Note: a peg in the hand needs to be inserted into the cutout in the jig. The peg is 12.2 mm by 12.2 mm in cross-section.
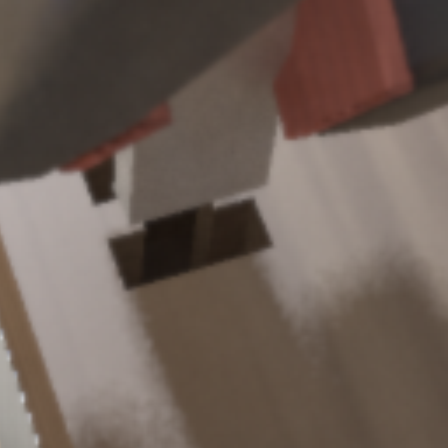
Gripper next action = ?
It's lined up and straight, so push it straight in.
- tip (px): (173, 144)
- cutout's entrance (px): (173, 201)
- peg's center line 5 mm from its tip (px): (175, 114)
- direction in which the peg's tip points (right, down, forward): [0.00, 0.57, 0.82]
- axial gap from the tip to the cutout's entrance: 10.5 mm
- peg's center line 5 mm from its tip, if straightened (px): (176, 114)
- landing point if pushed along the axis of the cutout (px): (167, 203)
